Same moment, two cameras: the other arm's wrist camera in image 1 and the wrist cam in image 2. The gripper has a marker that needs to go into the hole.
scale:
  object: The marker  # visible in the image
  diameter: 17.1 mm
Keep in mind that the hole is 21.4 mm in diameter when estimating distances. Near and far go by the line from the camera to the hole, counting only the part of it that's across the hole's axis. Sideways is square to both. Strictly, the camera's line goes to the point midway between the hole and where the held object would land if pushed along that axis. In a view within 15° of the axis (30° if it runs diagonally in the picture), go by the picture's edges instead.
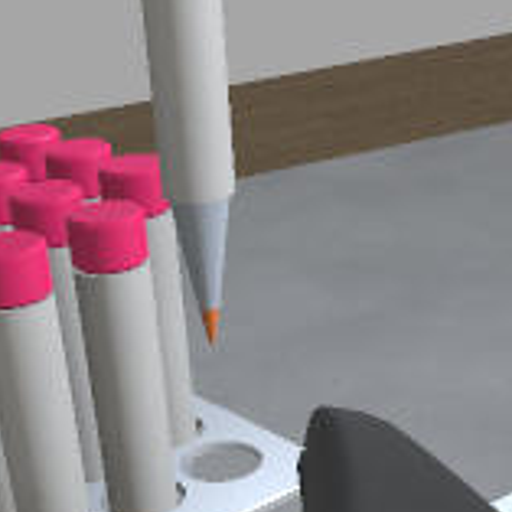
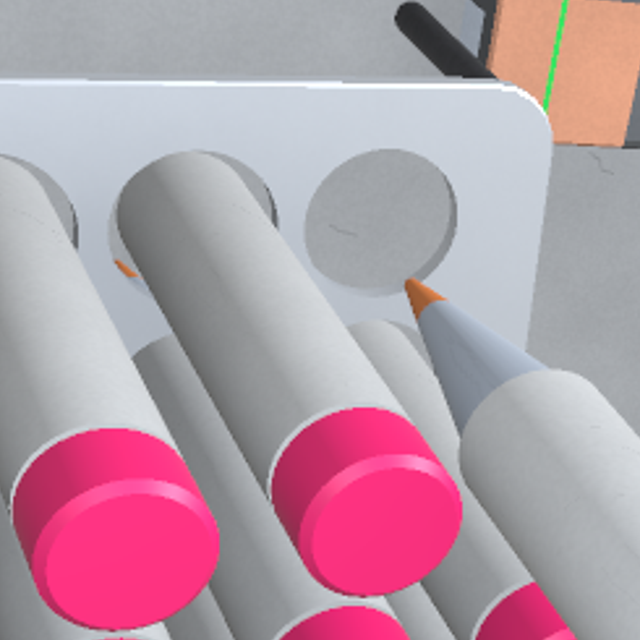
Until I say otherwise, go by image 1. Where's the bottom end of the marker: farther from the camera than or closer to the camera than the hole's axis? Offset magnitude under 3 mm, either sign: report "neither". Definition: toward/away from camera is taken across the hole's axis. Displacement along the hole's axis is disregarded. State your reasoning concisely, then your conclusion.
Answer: Image 1: leading end at (212, 341), hole at (221, 461)
Image 2: leading end at (410, 284), hole at (382, 224)
Let g be the gap along the axis, d the offset away from image 1's camera, and s the offset to the right in image 1
s ≈ 0.4 mm
In image 1 it looks 29.8 mm out along the axis: 0.88 g + 0.48 d = 29.8
In image 2 it looks 7.4 mm out along the axis: 0.52 g - 0.83 d - 0.21 s = 7.4
Solving: g = 28.9 mm, d = 9.1 mm
=> Farther
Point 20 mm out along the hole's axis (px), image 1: (214, 390)
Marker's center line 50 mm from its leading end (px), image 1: (193, 137)
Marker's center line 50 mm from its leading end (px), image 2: (584, 503)
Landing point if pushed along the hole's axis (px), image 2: (333, 185)
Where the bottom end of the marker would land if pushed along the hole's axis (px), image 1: (221, 444)
